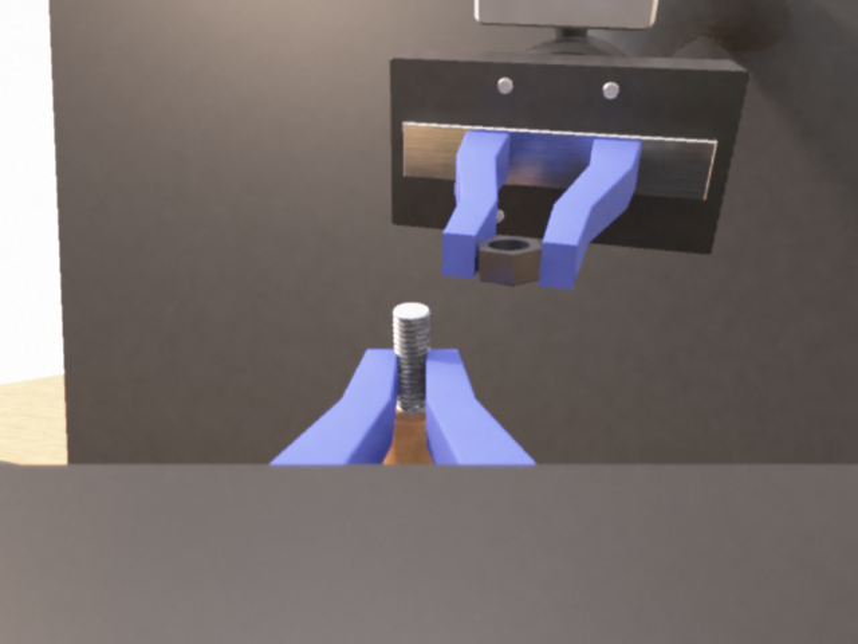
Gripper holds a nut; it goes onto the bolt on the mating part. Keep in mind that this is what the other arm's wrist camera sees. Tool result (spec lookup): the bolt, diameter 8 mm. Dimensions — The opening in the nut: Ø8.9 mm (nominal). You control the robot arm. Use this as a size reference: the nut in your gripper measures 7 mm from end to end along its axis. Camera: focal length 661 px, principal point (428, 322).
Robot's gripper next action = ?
Tilt the nut's back end 3° closer to the camera, pivoting on its leading end. Move the nut 20.6 mm left and 4.4 mm closer to the camera. Then guide it straight on.
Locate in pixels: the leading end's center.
(508, 275)
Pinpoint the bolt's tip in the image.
(411, 309)
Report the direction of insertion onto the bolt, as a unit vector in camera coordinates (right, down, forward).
[0.00, 0.91, 0.42]
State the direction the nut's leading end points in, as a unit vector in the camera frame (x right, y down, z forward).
[0.03, 0.93, 0.37]
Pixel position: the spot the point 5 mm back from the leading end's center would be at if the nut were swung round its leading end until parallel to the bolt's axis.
(509, 253)
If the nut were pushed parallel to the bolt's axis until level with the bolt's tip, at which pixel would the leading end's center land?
(506, 303)
